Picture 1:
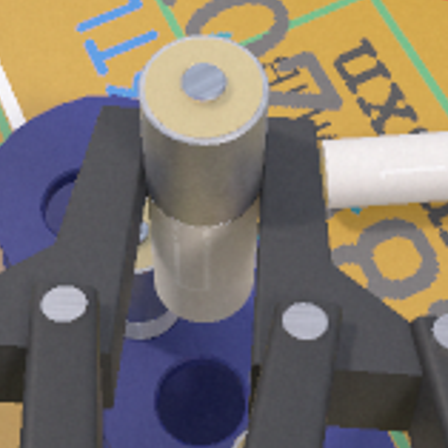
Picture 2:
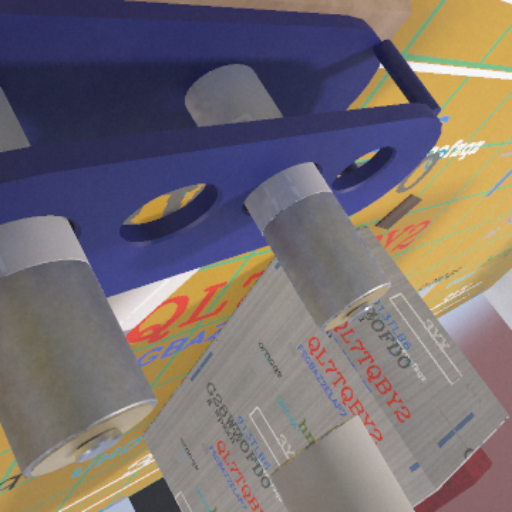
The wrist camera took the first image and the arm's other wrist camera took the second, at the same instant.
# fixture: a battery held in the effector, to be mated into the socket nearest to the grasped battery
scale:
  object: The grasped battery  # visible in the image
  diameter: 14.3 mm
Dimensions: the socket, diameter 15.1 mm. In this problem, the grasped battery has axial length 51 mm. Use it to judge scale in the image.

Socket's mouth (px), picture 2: (172, 216)
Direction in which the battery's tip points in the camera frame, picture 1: [-0.01, 0.54, 0.84]
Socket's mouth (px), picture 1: (201, 400)
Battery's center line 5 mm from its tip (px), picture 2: (331, 474)
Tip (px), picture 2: (313, 442)
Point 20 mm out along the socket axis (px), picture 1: (201, 356)
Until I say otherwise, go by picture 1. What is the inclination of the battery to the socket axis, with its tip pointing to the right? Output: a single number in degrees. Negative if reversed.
0
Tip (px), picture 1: (204, 276)
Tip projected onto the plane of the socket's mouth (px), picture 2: (188, 220)
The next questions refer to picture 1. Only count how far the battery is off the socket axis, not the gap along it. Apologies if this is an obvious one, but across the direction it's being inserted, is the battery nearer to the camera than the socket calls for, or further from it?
further
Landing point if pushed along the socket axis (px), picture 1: (203, 374)
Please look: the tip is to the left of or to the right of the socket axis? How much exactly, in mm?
0.4 mm right
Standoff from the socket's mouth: 39.5 mm
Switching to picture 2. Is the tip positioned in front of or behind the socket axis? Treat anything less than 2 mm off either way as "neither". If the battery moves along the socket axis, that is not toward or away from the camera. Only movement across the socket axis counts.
Behind
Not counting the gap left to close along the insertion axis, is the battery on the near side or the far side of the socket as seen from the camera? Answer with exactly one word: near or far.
far
